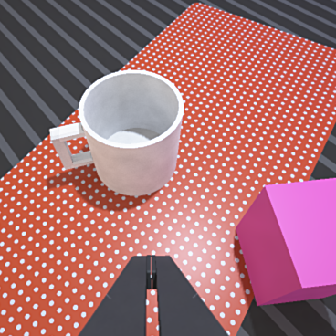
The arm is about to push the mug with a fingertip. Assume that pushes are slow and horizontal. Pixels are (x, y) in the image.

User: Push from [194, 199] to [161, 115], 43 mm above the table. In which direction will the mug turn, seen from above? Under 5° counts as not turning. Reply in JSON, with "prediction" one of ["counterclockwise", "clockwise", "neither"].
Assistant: {"prediction": "counterclockwise"}
